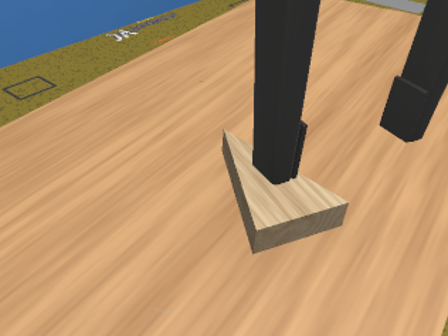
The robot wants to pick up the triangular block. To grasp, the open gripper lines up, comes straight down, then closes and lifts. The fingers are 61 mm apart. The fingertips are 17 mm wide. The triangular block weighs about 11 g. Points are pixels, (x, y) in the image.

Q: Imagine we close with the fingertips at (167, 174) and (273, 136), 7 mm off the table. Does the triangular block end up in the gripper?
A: Yes.
